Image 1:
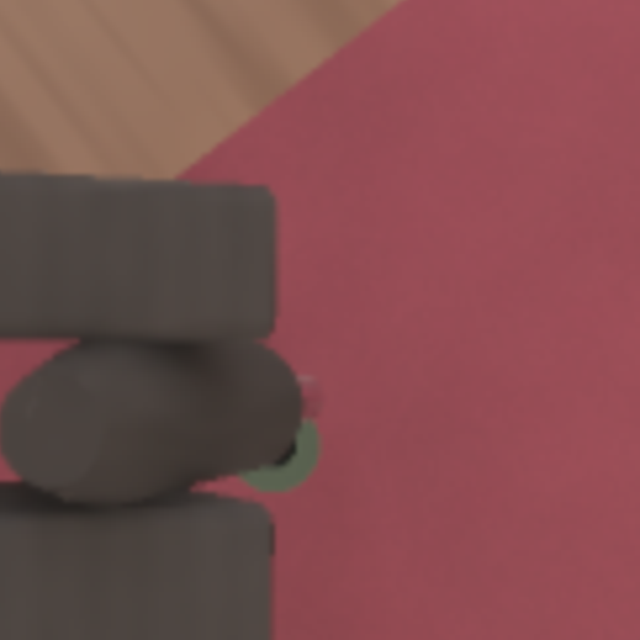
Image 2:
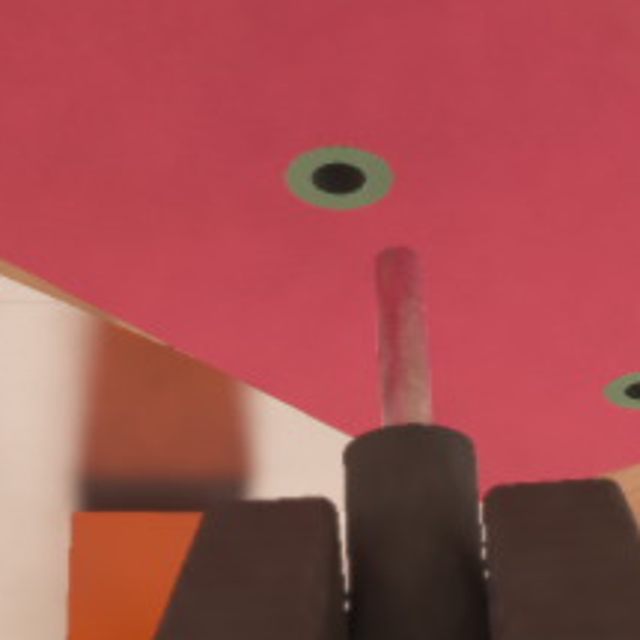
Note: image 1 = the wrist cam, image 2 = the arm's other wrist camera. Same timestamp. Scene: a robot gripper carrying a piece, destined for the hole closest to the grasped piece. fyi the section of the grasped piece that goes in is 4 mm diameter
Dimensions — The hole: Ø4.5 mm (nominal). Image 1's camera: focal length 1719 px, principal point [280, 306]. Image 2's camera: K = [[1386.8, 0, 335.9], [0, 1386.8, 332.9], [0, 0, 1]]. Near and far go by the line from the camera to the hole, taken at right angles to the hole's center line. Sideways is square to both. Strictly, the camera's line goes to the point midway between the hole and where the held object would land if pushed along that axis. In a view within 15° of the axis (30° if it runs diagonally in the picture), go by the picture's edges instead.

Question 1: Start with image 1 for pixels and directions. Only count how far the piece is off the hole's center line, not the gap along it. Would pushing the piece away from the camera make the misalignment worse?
No
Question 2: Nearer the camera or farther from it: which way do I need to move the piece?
Farther from it.
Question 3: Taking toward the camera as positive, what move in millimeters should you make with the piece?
-5.6 mm
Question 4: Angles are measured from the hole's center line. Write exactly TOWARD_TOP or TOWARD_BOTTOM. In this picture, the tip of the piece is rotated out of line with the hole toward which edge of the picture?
TOWARD_BOTTOM
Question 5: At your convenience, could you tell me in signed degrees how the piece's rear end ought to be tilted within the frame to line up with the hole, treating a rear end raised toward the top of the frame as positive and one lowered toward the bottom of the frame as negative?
-3°
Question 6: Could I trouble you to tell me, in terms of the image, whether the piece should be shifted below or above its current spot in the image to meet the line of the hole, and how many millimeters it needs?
Below, 2.7 mm
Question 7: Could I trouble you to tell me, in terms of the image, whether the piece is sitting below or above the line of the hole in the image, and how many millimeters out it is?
Above, 2.7 mm
